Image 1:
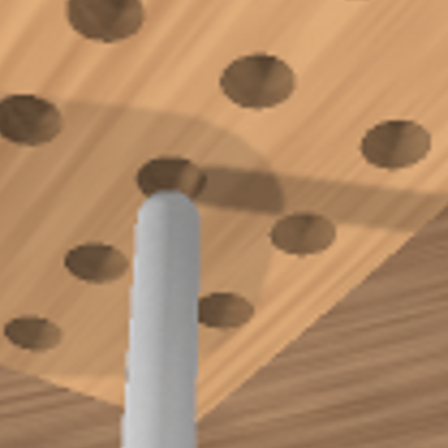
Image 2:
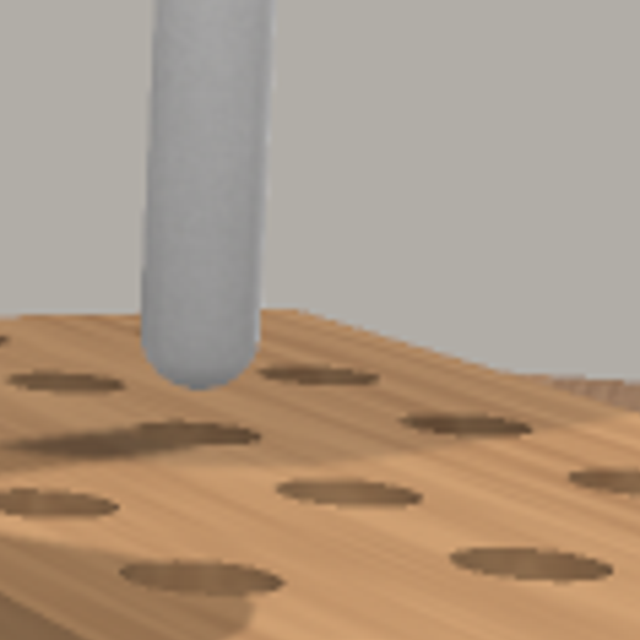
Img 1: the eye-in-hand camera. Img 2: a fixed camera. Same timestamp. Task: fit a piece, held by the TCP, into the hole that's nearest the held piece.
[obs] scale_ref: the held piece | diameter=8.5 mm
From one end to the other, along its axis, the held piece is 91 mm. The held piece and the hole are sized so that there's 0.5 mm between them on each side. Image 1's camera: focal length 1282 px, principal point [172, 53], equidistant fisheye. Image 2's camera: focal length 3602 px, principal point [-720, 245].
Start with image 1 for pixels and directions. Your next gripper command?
It's lined up and straight, so push it straight in.
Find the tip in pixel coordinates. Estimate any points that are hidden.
[169, 199]
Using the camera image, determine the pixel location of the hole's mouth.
[171, 180]
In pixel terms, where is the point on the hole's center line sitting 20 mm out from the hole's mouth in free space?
[165, 298]
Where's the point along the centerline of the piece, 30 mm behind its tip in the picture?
[161, 387]
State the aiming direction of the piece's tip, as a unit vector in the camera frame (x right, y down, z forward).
[0.03, -0.67, 0.74]
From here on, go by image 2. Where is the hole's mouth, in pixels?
[194, 433]
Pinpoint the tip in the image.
[197, 387]
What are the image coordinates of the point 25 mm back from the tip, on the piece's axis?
[213, 43]
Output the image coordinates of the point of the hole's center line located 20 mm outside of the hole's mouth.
[207, 159]
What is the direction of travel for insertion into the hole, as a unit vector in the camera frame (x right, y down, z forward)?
[-0.01, 0.99, 0.13]
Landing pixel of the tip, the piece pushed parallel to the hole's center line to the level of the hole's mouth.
[194, 433]
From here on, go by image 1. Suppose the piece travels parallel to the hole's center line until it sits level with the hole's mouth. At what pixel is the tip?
[170, 180]
